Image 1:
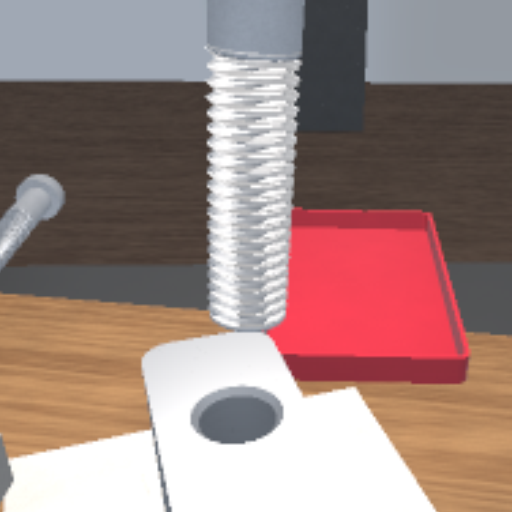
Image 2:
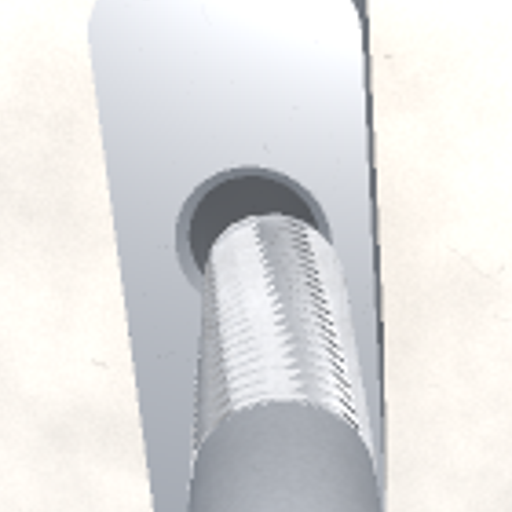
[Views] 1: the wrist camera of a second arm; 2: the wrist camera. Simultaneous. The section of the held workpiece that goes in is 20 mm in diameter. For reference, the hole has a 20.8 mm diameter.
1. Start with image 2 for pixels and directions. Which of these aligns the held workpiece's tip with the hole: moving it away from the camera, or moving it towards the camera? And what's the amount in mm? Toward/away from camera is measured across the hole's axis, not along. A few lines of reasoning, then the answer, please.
Image 2: tip at (274, 279), hole at (253, 244)
Image 1: tip at (247, 314), hole at (237, 413)
Let g be the gap along the axis, d the offset away from image 2's camera, and s the offset to the right in image 2
s ≈ 4.0 mm
In image 2 it looks 4.1 mm out along the axis: 0.33 g + 0.95 d - 0.02 s = 4.1
In image 1 it looks 24.5 mm out along the axis: 0.79 g - 0.62 d - 0.05 s = 24.5
Solving: g = 27.3 mm, d = -5.1 mm
Answer: Away, 5.1 mm
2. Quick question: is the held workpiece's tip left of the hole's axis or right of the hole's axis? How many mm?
Right, 4.0 mm
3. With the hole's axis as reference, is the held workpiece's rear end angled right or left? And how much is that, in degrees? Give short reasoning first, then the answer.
Tip at (274, 279)
50 mm back along its center line: (281, 431)
If it were straight, that would be at (248, 430)
The difference has a component of 32.9 px right
At about 8.95 px/mm, that's 32.9 / 8.95 = 3.7 mm
Its rear end leans asin(3.7 / 50) = 4° that way, so its tip points left
Answer: Right, 4°
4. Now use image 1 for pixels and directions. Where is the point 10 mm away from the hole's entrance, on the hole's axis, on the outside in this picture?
(235, 383)
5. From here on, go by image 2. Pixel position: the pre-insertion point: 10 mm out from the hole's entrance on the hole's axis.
(249, 265)
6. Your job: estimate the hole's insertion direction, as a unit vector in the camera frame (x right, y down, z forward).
[-0.06, -0.50, 0.87]
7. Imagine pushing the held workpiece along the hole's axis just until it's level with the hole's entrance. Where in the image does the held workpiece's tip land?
(284, 219)
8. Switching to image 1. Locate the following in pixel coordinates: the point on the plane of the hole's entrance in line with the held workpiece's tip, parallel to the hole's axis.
(252, 401)
